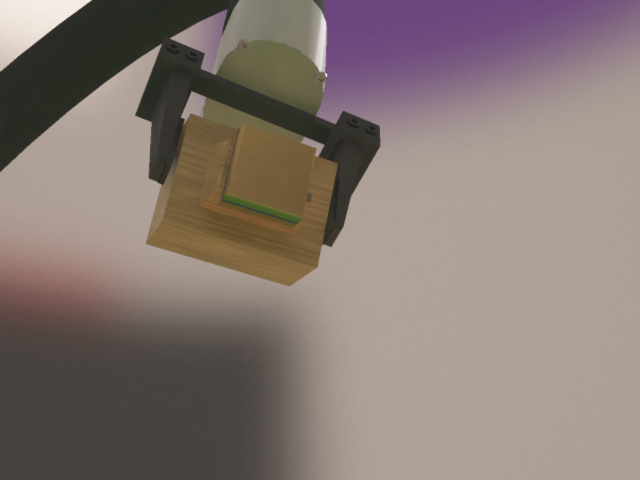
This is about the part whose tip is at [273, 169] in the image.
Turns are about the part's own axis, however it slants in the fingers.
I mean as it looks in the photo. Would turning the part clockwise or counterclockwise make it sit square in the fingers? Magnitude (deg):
clockwise, 4 degrees
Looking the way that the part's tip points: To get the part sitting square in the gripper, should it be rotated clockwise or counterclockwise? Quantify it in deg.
counterclockwise, 4 degrees
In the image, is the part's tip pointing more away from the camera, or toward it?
toward
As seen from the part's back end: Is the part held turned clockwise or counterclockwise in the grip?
clockwise
